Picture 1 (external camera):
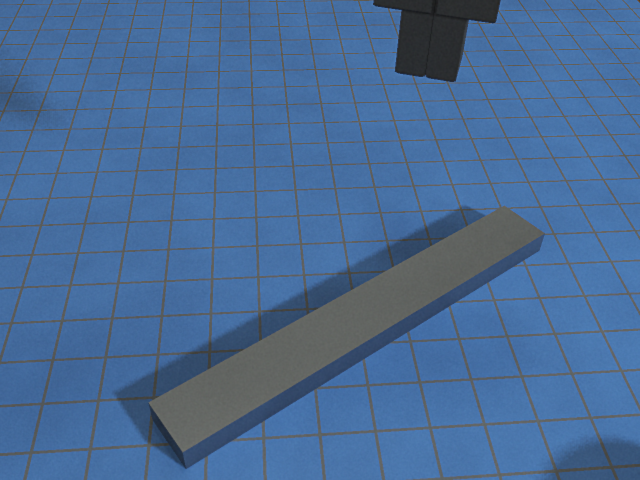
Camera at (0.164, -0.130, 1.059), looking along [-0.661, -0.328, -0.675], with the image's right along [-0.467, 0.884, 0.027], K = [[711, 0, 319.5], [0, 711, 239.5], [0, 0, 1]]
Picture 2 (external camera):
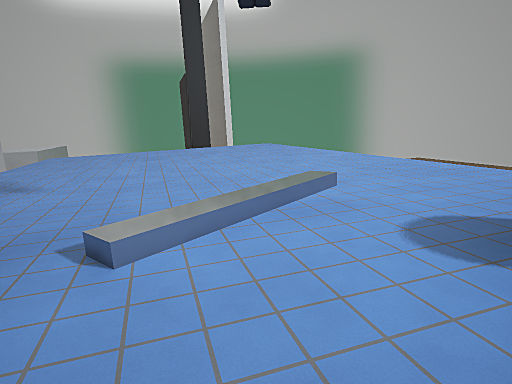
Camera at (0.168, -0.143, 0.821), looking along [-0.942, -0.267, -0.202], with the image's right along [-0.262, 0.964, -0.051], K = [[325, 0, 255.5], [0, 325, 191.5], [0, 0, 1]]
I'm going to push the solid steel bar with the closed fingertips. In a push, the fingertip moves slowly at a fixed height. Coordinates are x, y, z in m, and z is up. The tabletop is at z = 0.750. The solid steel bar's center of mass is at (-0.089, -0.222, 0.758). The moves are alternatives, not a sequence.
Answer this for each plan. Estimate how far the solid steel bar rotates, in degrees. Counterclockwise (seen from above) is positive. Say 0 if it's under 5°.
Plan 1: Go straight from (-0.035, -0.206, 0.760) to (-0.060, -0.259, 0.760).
-23
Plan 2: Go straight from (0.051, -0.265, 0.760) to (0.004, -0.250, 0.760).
0
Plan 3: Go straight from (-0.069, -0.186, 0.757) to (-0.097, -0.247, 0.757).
-23
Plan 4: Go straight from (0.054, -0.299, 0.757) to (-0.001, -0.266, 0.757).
0
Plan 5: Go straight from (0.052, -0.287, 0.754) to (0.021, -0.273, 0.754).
0
